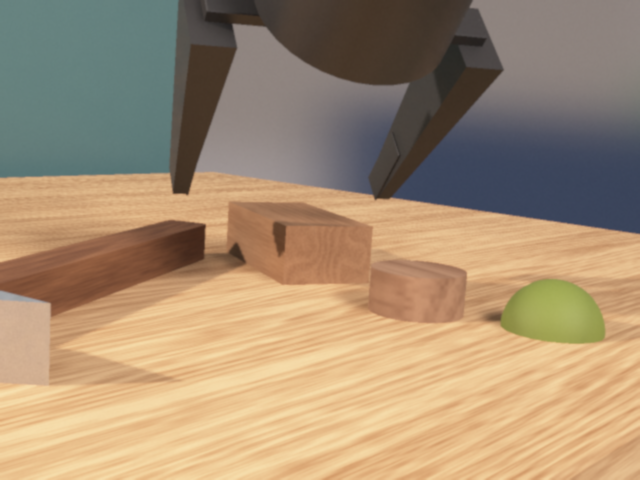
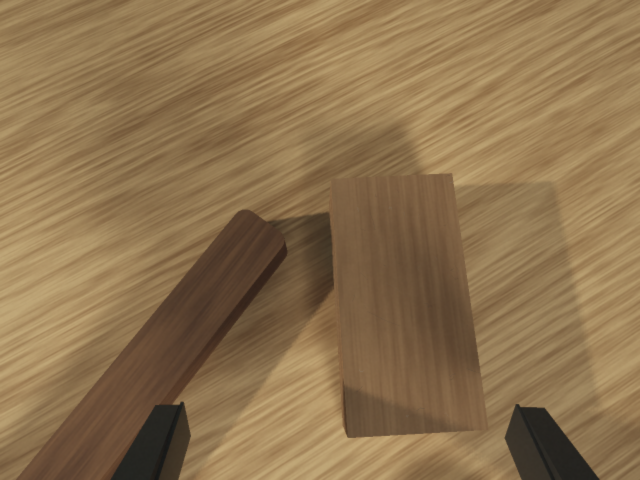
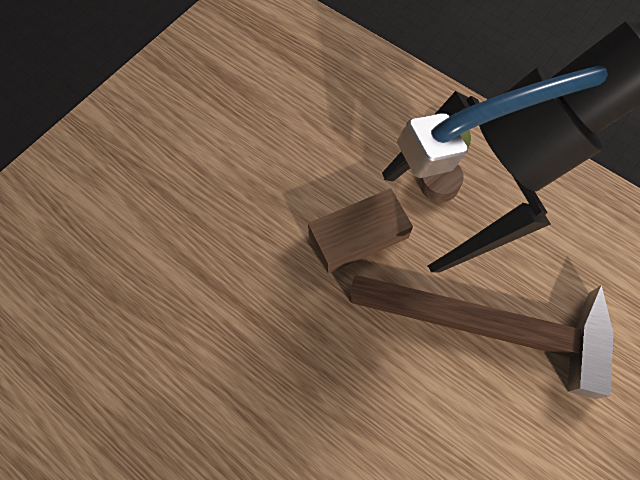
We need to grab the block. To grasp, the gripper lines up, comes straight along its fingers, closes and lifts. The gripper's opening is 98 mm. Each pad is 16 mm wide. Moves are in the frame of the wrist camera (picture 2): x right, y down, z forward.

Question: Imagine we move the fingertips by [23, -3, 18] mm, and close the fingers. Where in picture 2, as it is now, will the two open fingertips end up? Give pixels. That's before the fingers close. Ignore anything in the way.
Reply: [270, 390] and [554, 392]

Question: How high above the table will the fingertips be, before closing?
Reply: 33 mm

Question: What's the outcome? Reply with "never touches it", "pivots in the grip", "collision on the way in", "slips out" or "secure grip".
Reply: secure grip
